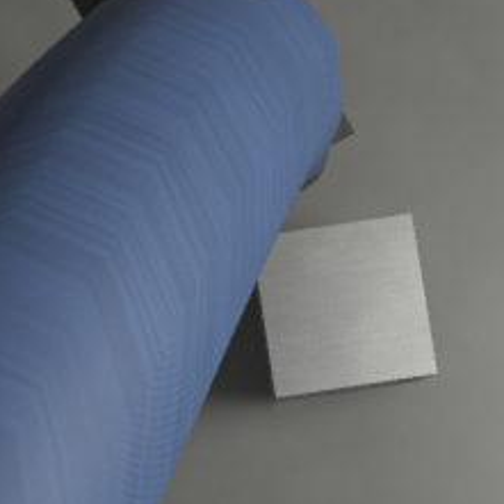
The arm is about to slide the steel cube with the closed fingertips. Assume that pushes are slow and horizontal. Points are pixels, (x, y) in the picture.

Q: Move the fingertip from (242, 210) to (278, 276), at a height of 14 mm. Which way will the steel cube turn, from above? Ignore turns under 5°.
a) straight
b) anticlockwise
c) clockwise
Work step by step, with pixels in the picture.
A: In the picture, it goes mostly down.
The center of mass is at (338, 313). Projected to the push's height, it's at (335, 317).
The push's line passes left of the center of mass.
Pushing down, left of the center of mass, turns it counterclockwise.
Answer: b
